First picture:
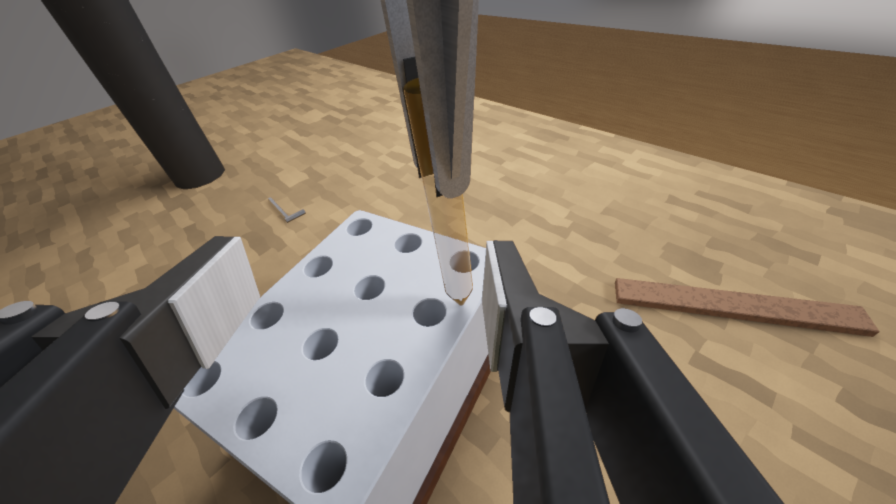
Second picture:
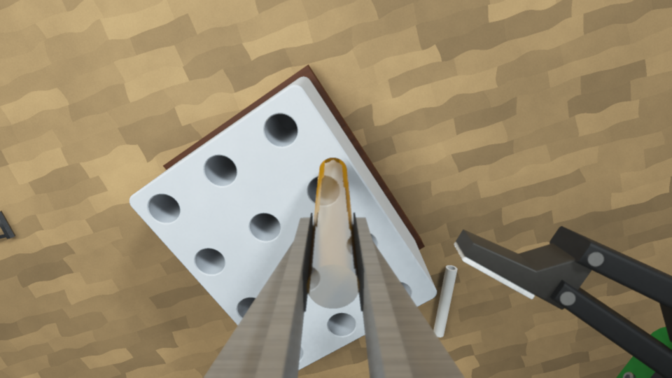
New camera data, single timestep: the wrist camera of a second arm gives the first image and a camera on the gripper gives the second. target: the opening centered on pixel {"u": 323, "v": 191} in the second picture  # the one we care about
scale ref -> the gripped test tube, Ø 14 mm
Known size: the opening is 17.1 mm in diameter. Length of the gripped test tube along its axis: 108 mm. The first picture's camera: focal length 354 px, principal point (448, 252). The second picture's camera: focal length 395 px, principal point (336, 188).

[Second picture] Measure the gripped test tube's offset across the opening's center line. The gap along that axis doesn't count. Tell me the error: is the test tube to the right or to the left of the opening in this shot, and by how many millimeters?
To the right, 4.4 millimeters
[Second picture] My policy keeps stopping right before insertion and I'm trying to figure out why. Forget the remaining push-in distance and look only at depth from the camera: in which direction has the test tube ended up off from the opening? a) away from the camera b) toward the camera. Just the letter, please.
b
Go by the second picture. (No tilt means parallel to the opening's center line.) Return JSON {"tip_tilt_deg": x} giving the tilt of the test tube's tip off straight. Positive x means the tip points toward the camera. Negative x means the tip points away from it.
{"tip_tilt_deg": 2}
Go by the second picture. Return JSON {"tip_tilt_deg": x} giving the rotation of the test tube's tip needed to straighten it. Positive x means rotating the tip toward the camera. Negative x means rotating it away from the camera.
{"tip_tilt_deg": -2}
